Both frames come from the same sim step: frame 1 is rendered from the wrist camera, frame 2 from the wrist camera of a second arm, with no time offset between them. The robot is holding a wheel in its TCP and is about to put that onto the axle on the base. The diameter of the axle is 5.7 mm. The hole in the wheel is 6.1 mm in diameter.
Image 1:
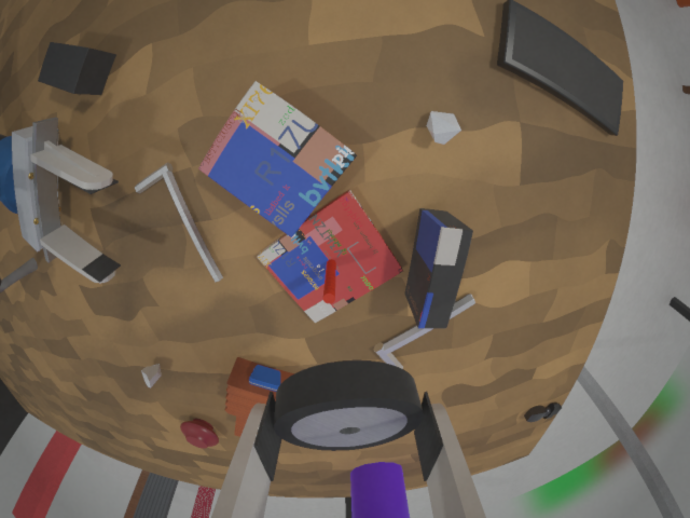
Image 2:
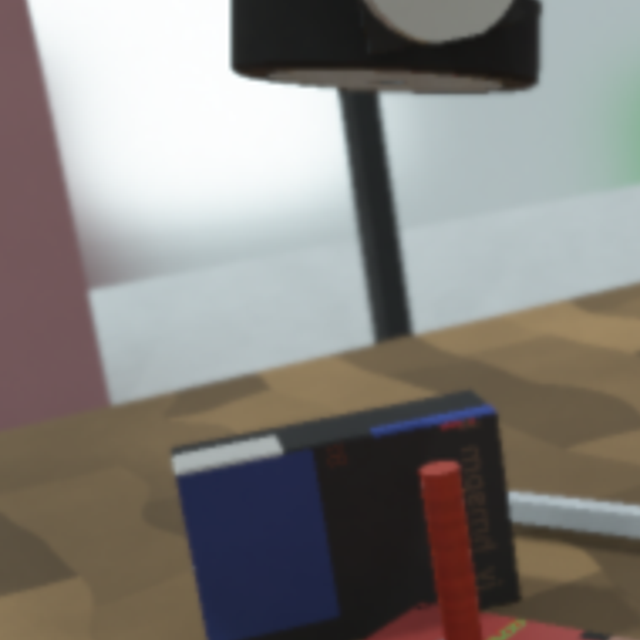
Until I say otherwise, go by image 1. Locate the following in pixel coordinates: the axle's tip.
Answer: (329, 298)
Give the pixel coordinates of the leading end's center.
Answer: (346, 397)
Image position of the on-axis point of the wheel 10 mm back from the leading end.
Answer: (349, 426)
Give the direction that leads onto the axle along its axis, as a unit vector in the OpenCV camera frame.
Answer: [-0.03, -0.40, 0.92]
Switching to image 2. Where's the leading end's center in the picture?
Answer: (386, 82)
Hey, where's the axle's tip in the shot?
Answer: (439, 468)
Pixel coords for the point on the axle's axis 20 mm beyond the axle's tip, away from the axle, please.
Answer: (420, 333)
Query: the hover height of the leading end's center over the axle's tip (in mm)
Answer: 54.7 mm
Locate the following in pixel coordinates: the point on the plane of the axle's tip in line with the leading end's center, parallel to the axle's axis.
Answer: (438, 453)
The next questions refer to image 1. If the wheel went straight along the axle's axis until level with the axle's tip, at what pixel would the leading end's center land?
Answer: (343, 302)
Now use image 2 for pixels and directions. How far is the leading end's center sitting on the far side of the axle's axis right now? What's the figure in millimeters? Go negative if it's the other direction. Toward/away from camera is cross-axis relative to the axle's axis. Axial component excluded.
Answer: +7.2
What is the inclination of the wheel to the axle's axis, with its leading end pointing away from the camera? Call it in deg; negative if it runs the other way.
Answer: -6
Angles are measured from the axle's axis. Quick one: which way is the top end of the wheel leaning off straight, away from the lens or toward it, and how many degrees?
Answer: Away from the lens, 6°
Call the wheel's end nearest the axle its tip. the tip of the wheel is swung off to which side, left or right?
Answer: left
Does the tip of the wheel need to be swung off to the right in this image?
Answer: Yes.
